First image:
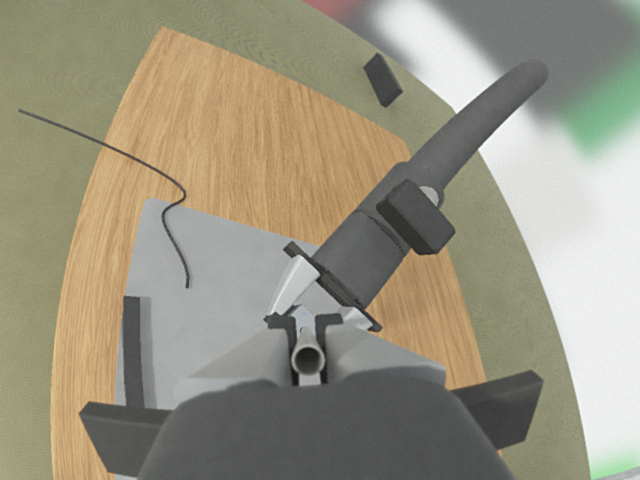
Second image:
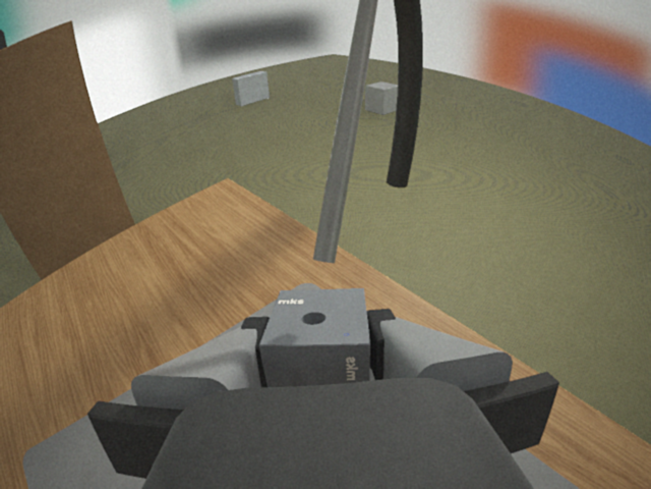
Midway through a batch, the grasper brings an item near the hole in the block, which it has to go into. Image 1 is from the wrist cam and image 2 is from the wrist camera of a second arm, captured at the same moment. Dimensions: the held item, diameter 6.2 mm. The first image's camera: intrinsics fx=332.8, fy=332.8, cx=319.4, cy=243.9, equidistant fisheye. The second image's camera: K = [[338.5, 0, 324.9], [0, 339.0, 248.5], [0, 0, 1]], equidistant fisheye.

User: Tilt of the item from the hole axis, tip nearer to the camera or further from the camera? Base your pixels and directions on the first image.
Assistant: Further

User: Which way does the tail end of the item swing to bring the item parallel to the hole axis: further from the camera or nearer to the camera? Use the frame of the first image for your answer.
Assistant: Further

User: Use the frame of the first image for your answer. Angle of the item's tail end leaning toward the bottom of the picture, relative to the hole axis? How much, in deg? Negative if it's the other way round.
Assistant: 2

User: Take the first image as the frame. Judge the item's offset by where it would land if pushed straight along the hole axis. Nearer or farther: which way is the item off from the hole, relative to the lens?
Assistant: Nearer
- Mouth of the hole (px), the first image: (304, 331)
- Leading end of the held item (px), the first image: (306, 330)
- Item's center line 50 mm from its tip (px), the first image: (306, 334)
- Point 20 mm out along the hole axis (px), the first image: (315, 331)
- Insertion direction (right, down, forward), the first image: [-0.39, 0.25, 0.89]
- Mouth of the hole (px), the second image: (313, 318)
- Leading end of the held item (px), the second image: (323, 261)
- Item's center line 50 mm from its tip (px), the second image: (353, 89)
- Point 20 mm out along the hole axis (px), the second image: (308, 252)
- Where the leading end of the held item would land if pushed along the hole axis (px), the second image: (327, 312)
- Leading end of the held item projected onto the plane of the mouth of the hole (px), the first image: (297, 330)
